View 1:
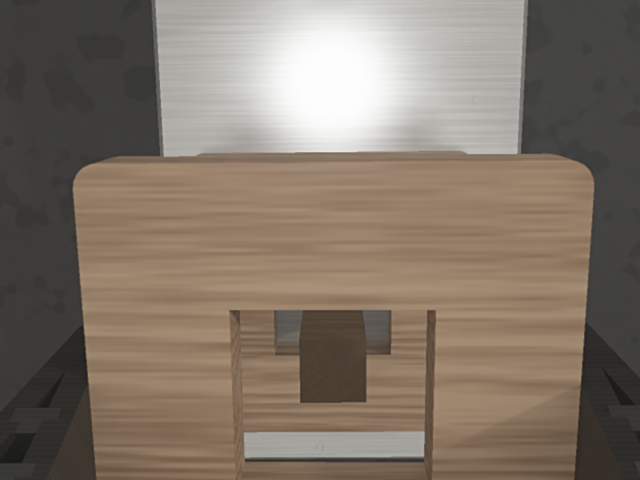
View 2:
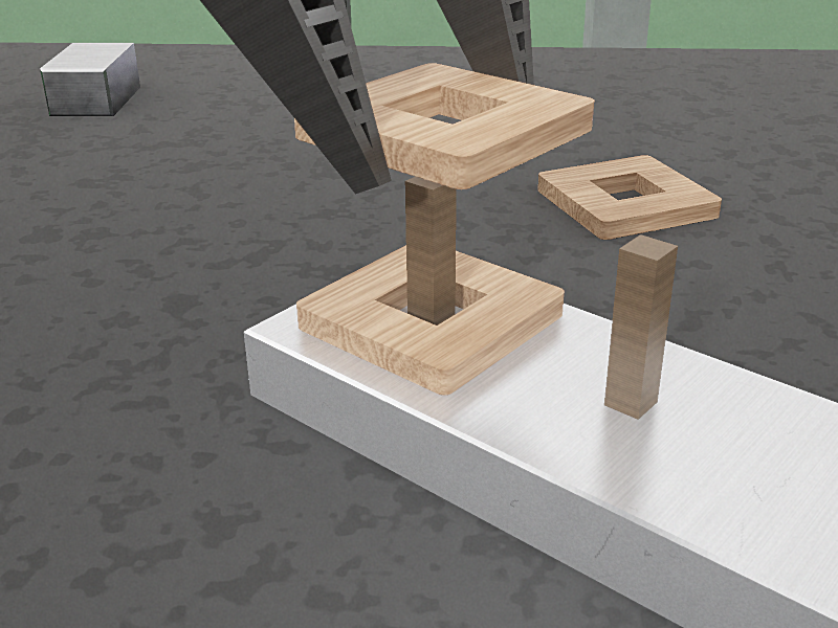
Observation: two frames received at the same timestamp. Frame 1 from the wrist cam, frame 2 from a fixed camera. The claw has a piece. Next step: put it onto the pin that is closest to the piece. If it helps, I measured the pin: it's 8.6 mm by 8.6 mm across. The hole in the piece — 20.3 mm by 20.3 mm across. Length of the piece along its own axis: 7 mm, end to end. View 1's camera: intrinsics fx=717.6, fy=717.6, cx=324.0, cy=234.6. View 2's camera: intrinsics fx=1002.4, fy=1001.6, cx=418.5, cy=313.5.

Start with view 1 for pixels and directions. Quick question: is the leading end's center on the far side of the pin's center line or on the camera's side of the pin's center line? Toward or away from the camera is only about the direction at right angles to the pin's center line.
Camera's side
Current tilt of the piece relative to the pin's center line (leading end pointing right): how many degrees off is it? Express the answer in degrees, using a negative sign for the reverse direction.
1
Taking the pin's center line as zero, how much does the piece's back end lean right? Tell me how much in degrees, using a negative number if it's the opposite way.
-1
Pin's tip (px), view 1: [333, 371]
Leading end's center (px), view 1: [333, 378]
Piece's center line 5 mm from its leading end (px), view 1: [333, 397]
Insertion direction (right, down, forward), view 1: [0.01, -0.21, 0.98]
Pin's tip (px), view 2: [430, 180]
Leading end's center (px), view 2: [445, 133]
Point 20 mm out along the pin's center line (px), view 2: [430, 97]
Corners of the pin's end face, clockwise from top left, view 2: [405, 181], [428, 170], [456, 178], [433, 189]
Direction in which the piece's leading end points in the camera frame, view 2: [0.00, 0.87, 0.49]
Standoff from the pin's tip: 12.4 mm
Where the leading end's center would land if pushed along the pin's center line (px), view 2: [444, 184]
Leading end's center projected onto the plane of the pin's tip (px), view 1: [333, 339]
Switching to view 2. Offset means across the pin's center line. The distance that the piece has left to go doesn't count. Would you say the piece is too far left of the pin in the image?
No
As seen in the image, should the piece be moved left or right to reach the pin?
Left
